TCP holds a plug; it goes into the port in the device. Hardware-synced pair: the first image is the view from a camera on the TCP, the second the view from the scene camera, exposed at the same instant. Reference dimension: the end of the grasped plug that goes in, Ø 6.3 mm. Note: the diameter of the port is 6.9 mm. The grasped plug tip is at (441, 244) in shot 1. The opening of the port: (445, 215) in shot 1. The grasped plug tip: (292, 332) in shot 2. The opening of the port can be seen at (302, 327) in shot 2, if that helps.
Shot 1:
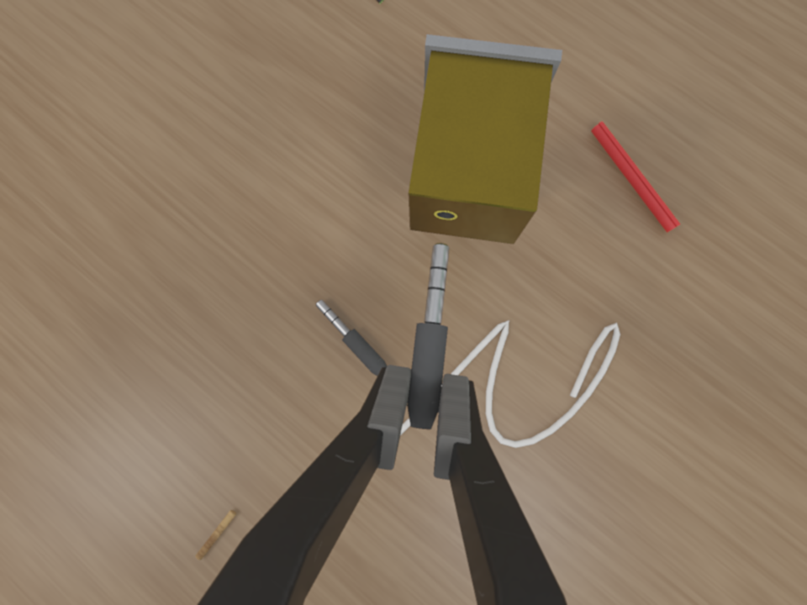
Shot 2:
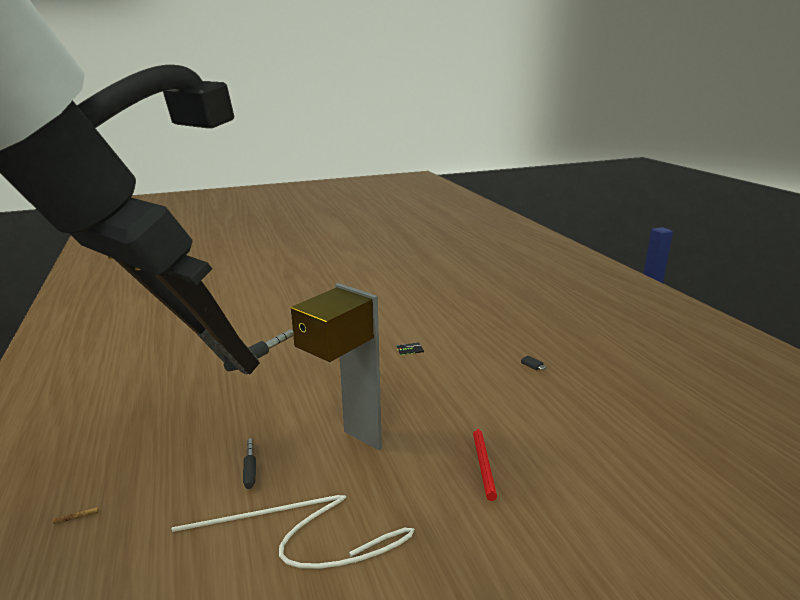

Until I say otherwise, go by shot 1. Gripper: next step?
It's lined up and straight, so guide it straight in.
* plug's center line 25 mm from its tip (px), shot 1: (433, 311)
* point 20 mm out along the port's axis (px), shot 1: (438, 267)
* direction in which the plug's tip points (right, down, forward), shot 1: [0.12, -0.98, 0.15]
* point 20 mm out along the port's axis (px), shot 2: (284, 336)
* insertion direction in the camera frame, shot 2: [0.63, -0.32, 0.70]
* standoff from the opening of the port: 11.4 mm
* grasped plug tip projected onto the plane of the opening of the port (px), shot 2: (302, 327)
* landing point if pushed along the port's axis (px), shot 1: (445, 215)
